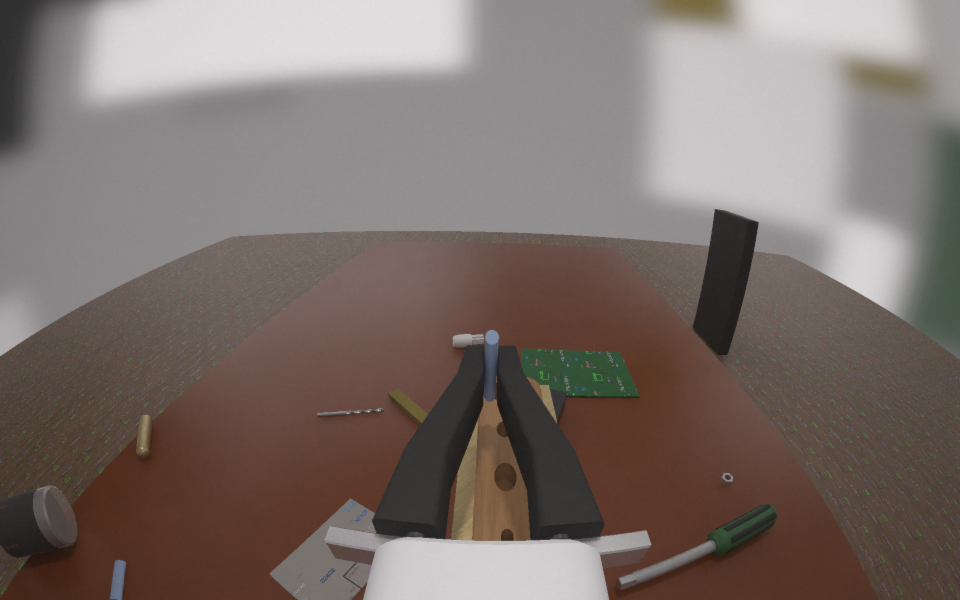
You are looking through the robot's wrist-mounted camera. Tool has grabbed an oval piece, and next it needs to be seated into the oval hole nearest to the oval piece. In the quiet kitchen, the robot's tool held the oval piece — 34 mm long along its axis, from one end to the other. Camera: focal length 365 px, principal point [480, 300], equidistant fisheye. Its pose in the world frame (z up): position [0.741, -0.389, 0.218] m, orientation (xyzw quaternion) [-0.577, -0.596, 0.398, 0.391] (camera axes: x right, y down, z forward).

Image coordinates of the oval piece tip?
[489, 393]

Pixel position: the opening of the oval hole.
[503, 428]

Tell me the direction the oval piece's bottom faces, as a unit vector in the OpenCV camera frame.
[-0.02, 0.88, 0.48]

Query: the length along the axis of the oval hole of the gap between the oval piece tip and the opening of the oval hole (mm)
22.6 mm

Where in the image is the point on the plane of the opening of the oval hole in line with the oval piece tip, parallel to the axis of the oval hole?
[488, 427]

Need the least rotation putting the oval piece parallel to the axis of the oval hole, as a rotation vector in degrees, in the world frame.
[1, -7, 0]

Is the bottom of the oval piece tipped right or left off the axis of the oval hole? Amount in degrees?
Left, 1°

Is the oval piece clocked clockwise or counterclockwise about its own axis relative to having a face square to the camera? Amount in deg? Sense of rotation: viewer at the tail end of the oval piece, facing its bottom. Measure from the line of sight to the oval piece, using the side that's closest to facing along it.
Counterclockwise, 1°

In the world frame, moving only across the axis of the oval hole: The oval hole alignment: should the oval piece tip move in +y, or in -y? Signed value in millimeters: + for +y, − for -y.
8.0

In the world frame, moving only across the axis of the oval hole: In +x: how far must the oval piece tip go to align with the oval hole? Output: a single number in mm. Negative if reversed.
0.8

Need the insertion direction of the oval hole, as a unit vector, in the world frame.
[0.00, 0.00, -1.00]

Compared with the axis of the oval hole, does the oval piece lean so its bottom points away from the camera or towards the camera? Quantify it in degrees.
Away, 7°

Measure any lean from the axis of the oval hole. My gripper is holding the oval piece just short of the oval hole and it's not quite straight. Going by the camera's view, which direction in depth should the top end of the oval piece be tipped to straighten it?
Away from the camera

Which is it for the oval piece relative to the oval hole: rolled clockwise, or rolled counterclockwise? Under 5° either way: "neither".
neither

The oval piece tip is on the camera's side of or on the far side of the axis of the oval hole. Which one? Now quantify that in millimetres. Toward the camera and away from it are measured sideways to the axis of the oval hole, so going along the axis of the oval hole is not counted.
Far side, 0.5 mm

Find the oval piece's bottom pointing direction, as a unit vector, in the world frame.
[-0.12, -0.01, -0.99]
